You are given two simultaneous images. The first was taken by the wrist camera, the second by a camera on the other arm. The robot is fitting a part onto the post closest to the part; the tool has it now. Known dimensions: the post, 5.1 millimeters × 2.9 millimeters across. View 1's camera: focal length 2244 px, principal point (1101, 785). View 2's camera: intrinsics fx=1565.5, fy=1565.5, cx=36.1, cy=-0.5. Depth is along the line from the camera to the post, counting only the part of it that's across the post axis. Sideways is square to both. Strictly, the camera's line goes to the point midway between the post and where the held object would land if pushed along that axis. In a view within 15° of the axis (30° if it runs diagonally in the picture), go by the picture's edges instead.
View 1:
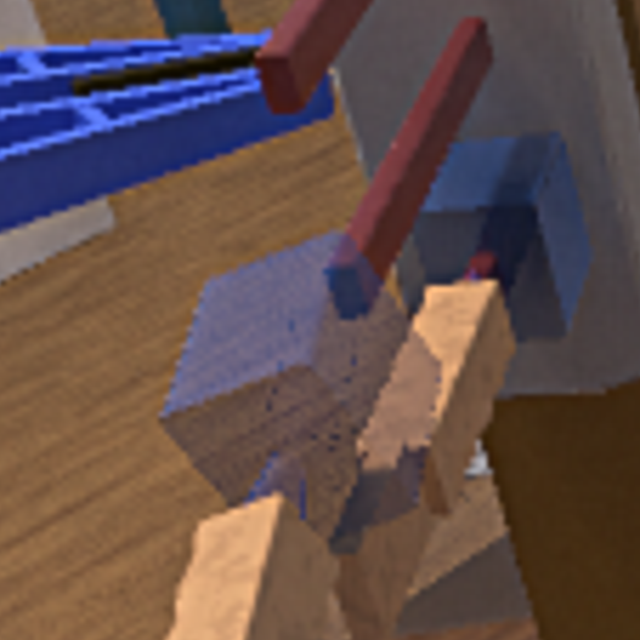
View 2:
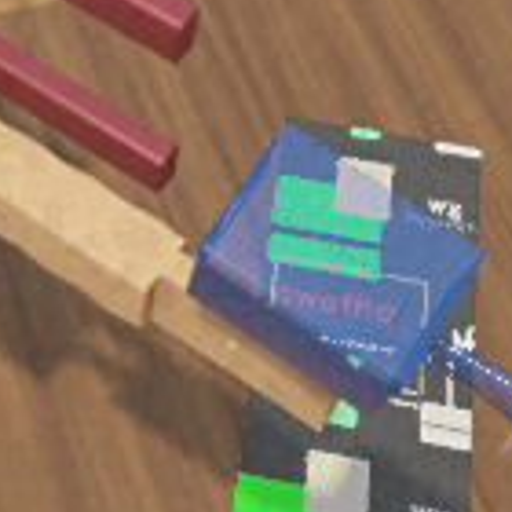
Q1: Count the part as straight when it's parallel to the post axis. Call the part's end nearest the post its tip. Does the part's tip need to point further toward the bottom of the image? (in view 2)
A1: Yes

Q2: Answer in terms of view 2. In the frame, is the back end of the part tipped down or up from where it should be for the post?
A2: down

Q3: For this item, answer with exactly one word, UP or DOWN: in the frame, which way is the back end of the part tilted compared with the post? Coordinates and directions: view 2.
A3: DOWN

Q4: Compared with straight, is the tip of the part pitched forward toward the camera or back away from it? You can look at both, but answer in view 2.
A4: The tip is pitched forward toward the camera.
